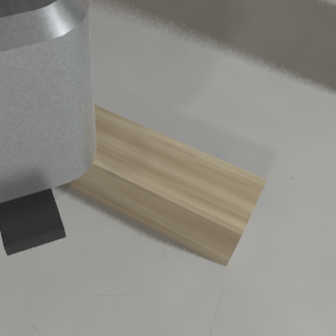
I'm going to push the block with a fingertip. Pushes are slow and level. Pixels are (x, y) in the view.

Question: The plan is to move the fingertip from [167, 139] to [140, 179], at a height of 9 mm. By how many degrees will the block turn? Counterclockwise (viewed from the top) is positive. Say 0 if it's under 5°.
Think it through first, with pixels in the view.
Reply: In the view, it goes mostly down.
The center of mass is at [153, 180]. Projected to the push's height, it's at [152, 188].
The push's line passes left of the center of mass.
Pushing down, left of the center of mass, turns it counterclockwise.
Answer: 14
